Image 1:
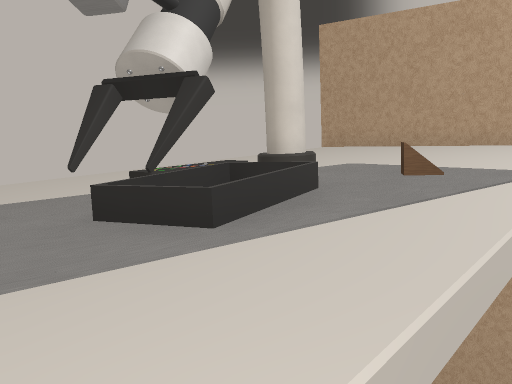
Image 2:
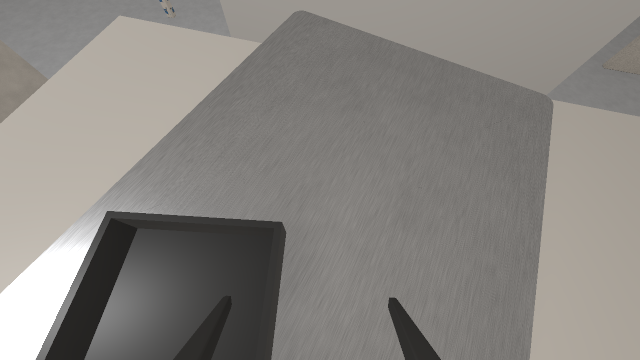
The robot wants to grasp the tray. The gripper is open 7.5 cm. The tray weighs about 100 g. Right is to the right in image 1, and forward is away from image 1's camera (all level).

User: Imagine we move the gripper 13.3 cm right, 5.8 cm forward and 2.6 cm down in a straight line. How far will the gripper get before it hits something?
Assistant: About 9.1 cm
